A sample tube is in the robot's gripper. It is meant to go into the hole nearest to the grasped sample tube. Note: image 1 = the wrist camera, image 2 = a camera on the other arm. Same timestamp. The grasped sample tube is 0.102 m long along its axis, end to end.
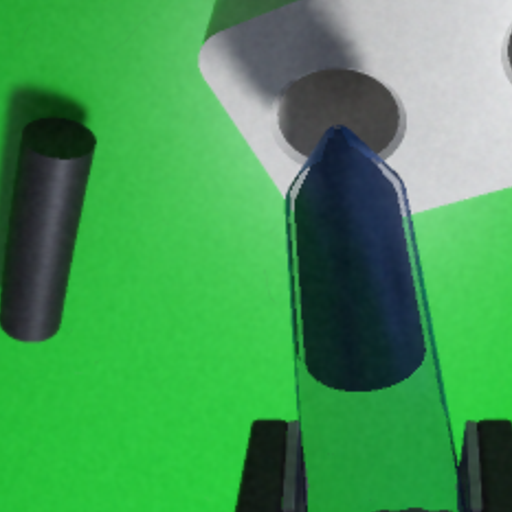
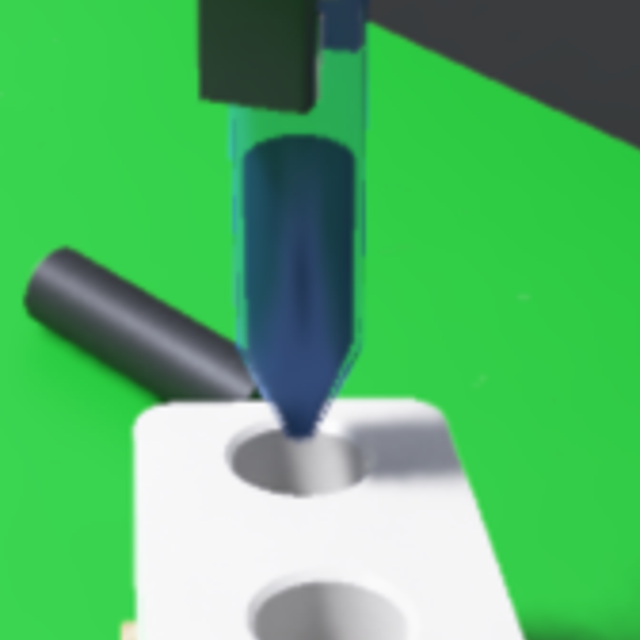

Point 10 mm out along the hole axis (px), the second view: (301, 407)
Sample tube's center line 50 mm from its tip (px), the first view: (361, 326)
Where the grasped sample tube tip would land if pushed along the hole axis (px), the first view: (338, 122)
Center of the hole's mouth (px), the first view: (338, 122)
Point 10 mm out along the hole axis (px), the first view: (336, 152)
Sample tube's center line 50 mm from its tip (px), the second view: (298, 192)
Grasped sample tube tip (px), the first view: (337, 136)
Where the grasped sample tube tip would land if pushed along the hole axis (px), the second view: (299, 455)
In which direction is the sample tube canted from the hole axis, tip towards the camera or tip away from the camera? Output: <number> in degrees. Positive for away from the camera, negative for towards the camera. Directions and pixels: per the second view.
+6
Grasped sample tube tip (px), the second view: (300, 434)
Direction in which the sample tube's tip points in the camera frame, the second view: [0.02, 0.87, 0.50]
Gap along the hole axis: 0.0045 m
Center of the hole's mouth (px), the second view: (299, 455)
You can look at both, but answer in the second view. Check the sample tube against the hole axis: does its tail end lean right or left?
Left
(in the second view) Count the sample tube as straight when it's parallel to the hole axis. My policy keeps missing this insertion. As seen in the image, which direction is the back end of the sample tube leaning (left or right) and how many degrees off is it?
Left, 2 degrees
